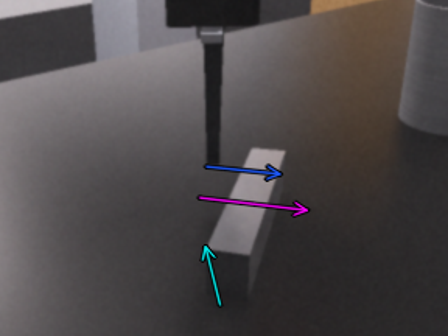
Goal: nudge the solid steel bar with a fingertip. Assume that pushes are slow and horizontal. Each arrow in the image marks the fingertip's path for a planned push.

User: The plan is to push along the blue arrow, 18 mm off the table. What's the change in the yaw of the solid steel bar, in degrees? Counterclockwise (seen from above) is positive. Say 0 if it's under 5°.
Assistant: -18

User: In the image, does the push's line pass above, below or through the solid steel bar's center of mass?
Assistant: Above it

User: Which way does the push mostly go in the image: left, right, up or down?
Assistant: right

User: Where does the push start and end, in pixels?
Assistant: From [206, 166] to [279, 173]
